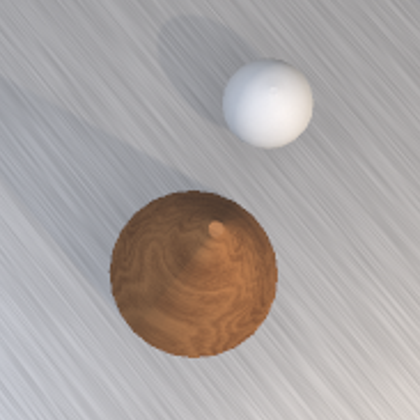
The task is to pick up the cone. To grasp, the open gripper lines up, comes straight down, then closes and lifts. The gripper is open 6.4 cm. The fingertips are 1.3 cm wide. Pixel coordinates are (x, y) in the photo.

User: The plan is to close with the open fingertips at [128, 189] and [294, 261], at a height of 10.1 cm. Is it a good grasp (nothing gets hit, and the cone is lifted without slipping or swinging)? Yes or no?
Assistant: Yes
